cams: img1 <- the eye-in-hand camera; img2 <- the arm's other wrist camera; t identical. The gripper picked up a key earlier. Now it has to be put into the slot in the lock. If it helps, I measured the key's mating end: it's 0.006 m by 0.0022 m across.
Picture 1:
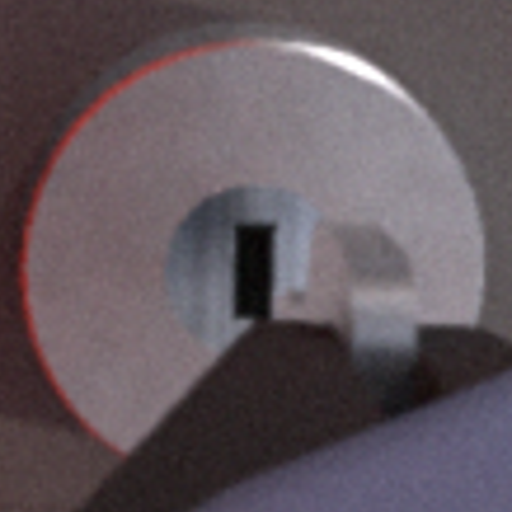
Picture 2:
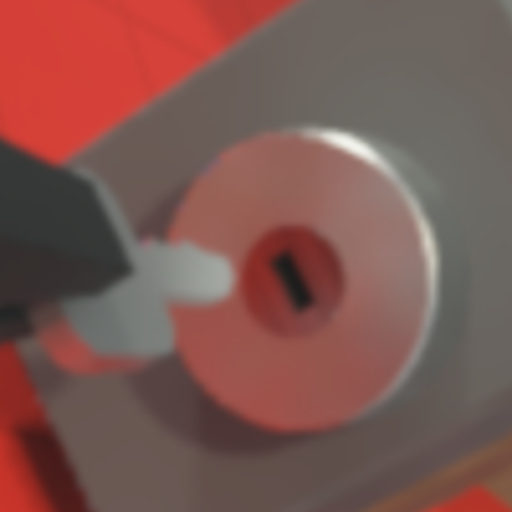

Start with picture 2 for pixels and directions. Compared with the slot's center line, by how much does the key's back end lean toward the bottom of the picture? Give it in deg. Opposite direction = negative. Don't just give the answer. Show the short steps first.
Tip at [220, 271]
10 mm back along its center line: [173, 270]
If it were straight, that would be at [172, 274]
The difference has a component of 3.6 px toward the top of the picture
At about 10.66 px/mm, that's 3.6 / 10.66 = 0.3 mm
Its back end leans asin(0.3 / 10) = 2° that way, so its tip points toward the bottom of the picture
Final answer: -2

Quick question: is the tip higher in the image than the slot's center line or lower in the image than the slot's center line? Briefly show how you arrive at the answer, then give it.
Tip at [220, 271], slot at [292, 281]
Gap along the axis ≈ 17.0 mm
Pushed straight in, it lands at [295, 267]
Its miss has a component of 13.6 px toward the top of the picture
Scale that way ≈ 9.58 px/mm
Offset = 13.6 / 9.58 = 1.4 mm
Final answer: Higher

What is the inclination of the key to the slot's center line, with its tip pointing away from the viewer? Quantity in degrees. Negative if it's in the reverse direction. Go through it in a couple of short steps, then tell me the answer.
If it were straight, the key would be seen about 27° from end-on
It's seen about 26° from end-on
Its back end leans 27 - 26 = 1° toward the viewer, so its tip points away from the viewer
Final answer: 1

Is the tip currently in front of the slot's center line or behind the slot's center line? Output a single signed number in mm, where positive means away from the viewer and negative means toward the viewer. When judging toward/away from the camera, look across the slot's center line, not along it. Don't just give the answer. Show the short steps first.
Picture 2: tip at [220, 271], slot at [292, 281]
Picture 1: tip at [291, 309], slot at [253, 271]
Let g be the gap along the axis, d the offset away from picture 2's camera, and s the offset downward in picture 2
s ≈ -1.4 mm
In picture 2 it looks 6.9 mm out along the axis: 0.43 g + 0.9 d + 0.01 s = 6.9
In picture 1 it looks 3.1 mm out along the axis: 0.22 g - 0.73 d + 0.64 s = 3.1
Solving: g = 16.9 mm, d = -0.4 mm
Final answer: -0.4

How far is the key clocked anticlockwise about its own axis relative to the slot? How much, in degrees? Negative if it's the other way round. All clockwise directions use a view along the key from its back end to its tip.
-1
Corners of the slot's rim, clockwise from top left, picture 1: [234, 222], [276, 223], [272, 319], [231, 318]
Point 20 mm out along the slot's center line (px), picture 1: [279, 337]
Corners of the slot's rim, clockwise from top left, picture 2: [268, 260], [289, 247], [317, 303], [295, 316]
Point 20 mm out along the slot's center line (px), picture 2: [203, 287]
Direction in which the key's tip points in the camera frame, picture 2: [0.51, -0.04, 0.86]
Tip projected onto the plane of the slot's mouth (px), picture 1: [268, 255]
